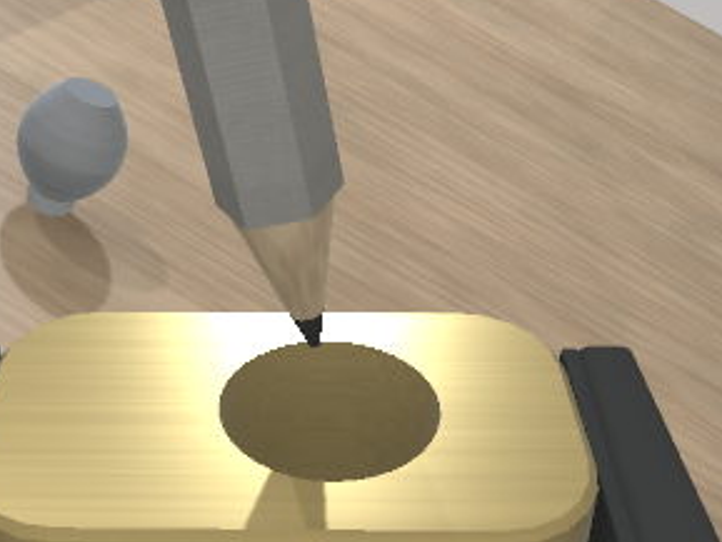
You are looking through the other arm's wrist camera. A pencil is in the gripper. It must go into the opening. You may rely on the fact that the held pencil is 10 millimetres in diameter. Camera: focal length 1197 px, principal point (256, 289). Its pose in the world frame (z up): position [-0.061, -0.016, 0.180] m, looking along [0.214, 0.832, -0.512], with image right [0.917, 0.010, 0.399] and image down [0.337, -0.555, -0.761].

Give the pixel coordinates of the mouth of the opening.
(329, 405)

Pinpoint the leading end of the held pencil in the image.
(314, 344)

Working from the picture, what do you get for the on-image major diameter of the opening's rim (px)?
222 px

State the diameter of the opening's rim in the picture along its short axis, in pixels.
140 px

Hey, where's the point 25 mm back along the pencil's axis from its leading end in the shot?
(251, 70)

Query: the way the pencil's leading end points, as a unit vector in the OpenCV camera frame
[0.21, 0.80, 0.56]

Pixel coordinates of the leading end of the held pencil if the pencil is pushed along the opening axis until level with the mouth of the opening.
(314, 365)

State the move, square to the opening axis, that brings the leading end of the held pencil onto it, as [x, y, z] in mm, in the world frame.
[0.9, -5.4, 0.4]

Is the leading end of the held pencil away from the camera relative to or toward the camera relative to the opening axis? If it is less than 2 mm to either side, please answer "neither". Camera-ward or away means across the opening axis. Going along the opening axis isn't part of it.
Away

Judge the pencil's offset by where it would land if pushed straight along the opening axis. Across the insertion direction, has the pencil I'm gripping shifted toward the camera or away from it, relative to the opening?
It has shifted away from the camera.

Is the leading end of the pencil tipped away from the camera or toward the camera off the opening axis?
Away

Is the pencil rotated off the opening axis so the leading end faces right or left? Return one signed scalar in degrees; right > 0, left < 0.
11

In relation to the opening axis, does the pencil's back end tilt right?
No
